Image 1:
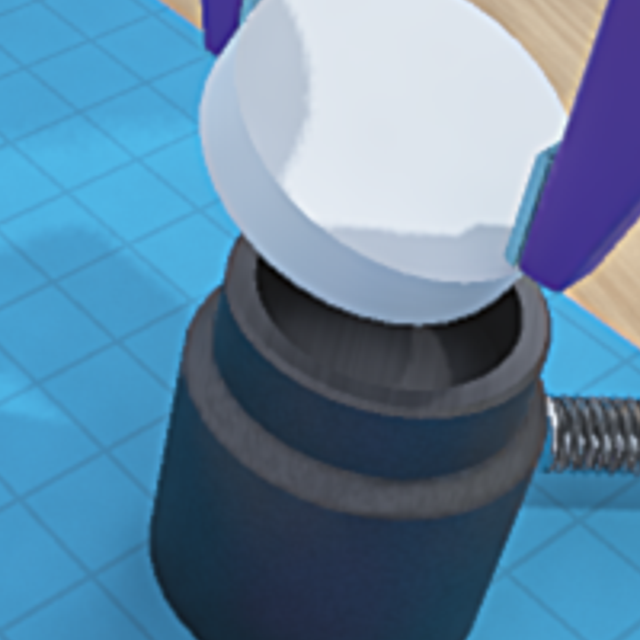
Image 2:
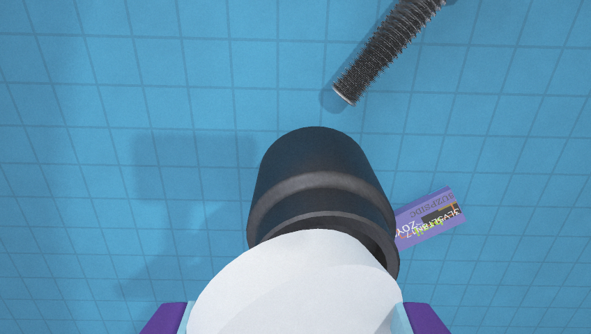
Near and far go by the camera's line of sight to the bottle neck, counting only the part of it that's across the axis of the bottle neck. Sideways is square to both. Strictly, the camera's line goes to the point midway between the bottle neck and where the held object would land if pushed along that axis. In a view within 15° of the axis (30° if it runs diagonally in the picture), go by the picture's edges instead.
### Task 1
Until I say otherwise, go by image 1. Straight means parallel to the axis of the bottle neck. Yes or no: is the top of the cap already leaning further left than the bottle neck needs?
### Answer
no
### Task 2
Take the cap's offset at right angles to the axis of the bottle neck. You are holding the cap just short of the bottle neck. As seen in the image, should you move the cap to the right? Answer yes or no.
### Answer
Yes
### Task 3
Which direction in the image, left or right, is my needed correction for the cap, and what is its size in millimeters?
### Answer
Right, 9 mm
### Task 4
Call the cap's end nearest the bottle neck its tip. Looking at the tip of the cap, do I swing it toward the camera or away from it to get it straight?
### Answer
Toward
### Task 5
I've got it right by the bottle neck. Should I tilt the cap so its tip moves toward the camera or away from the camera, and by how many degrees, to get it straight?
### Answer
Tip toward the camera, 11.7°
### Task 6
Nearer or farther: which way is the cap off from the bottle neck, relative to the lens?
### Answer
Farther
